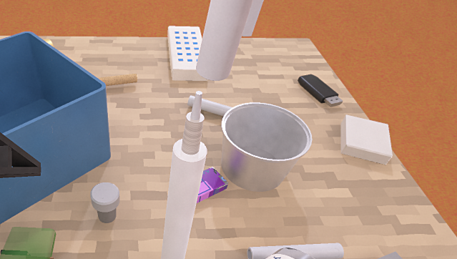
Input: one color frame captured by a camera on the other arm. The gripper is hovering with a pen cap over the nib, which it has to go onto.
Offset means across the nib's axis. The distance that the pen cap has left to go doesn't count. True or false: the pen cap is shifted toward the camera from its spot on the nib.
True

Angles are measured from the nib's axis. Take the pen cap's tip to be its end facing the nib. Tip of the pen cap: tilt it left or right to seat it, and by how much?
Right by 4°

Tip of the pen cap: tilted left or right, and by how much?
Left by 4°

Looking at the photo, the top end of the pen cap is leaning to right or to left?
right

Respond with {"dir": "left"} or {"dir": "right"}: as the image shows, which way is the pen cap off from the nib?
{"dir": "right"}

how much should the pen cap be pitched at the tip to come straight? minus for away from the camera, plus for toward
+5°

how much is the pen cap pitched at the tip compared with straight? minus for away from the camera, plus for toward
-5°

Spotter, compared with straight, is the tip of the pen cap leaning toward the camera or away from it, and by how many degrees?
Away from the camera, 5°
